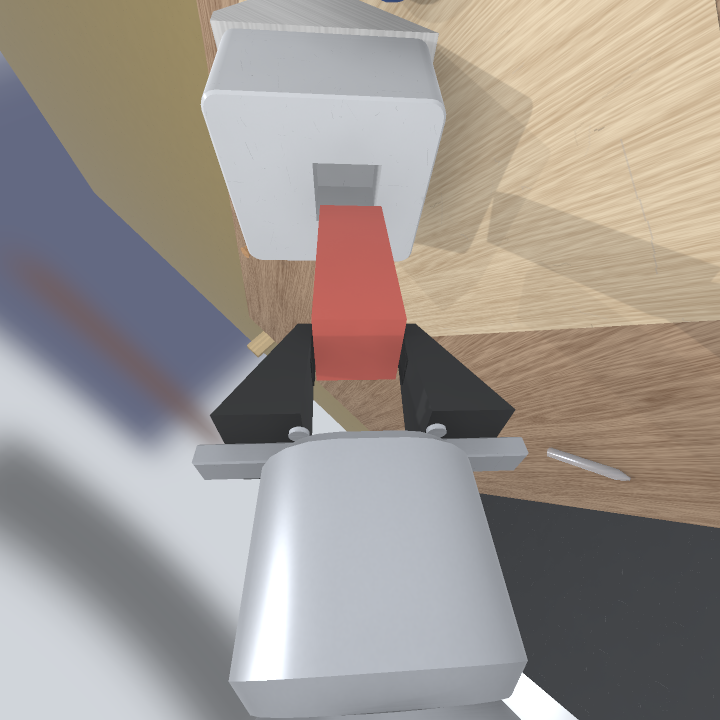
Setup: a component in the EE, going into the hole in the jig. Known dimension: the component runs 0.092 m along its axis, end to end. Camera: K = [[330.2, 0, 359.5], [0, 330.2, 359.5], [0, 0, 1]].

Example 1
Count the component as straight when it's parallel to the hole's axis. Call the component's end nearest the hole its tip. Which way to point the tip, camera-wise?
Toward the camera.
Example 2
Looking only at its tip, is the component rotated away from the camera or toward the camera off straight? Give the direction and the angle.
Away from the camera, 16°
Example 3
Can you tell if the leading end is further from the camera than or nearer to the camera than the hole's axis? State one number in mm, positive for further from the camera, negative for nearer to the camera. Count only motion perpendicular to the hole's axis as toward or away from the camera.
5.7
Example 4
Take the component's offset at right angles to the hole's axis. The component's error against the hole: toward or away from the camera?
Away
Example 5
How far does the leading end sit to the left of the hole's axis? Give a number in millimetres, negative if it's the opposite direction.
-1.4
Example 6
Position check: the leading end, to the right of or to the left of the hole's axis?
Right
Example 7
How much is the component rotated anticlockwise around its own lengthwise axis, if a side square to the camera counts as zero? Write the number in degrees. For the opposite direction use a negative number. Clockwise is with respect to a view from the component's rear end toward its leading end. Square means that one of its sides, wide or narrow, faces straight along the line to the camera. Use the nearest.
-5
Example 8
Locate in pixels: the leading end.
(350, 235)
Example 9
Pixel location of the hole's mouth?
(346, 195)
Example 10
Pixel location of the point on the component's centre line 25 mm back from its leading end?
(351, 258)
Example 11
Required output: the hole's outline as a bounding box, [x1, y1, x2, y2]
[312, 163, 381, 221]
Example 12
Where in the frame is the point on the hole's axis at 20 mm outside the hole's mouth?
(347, 219)
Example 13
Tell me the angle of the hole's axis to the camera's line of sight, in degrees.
37
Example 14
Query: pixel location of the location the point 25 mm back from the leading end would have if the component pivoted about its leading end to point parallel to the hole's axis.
(351, 269)
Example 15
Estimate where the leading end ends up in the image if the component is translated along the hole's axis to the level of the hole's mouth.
(349, 203)
